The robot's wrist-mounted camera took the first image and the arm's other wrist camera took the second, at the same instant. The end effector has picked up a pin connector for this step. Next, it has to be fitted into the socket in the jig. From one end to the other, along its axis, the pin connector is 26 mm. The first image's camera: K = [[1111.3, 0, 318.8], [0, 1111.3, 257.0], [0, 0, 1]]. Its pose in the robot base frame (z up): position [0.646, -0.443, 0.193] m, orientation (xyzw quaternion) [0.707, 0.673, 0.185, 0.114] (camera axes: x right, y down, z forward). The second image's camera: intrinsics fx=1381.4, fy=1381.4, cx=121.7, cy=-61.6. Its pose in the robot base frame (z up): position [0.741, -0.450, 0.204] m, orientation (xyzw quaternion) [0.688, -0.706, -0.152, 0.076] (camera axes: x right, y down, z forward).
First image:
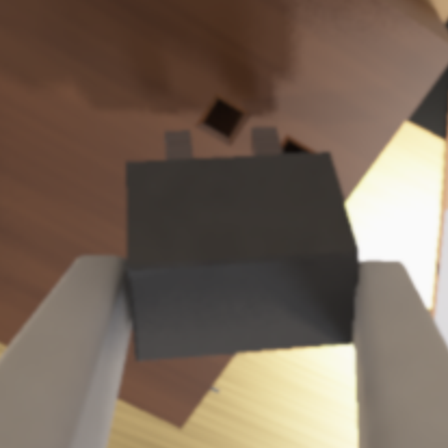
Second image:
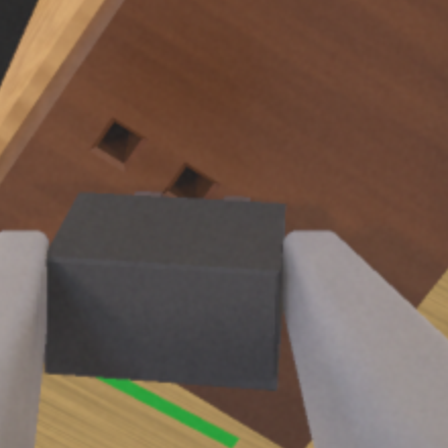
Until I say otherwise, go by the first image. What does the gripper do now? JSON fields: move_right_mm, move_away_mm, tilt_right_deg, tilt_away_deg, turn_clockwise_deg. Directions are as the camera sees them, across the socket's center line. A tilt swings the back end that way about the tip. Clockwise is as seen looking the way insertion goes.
{"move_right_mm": 3.6, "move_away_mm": 1.8, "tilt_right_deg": -5, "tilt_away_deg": -7, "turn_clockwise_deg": 33}
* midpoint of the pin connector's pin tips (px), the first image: (221, 139)
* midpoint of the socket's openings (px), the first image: (258, 140)
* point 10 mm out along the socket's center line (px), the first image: (260, 183)
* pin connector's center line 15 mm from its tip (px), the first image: (234, 228)
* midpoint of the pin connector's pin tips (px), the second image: (192, 207)
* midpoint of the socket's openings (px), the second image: (155, 167)
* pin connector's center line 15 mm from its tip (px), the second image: (175, 268)
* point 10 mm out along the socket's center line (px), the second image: (151, 215)
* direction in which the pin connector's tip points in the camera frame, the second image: [0.14, -0.13, 0.98]
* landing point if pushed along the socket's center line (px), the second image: (193, 186)
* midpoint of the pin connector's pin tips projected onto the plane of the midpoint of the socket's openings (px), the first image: (221, 122)
